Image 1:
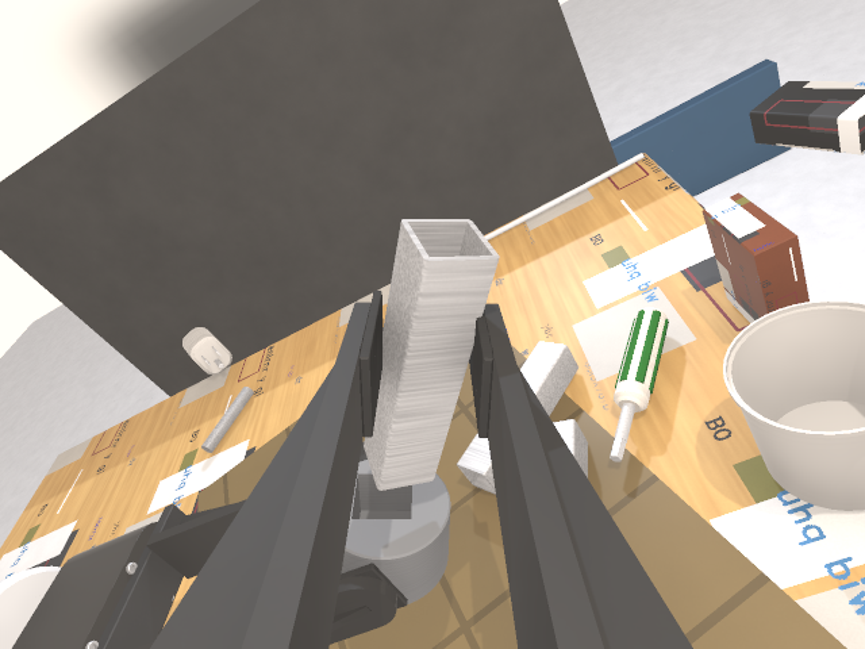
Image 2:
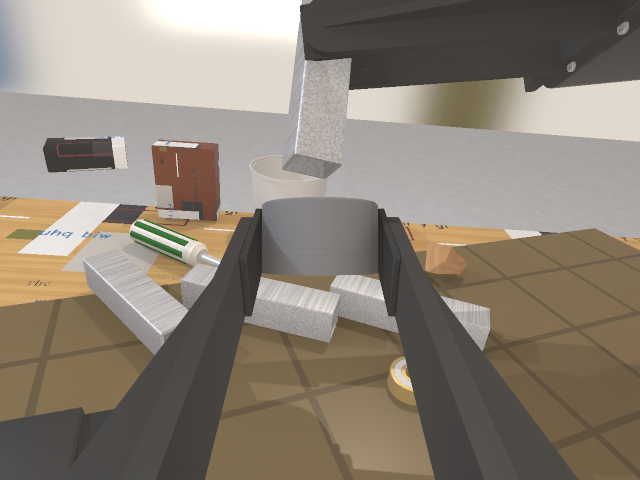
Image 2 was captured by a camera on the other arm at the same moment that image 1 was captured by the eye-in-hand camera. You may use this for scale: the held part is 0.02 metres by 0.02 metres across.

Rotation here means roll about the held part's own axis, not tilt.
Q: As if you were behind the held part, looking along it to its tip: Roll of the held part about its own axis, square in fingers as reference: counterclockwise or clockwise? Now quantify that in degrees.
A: 19.6° counterclockwise

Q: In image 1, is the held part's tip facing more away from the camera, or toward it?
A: away

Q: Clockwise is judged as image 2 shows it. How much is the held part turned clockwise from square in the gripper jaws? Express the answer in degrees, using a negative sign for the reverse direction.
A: 19.6

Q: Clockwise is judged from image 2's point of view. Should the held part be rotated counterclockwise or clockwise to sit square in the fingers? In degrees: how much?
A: 19.6° counterclockwise

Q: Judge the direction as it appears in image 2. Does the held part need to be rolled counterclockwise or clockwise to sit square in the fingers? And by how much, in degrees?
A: 19.6° counterclockwise
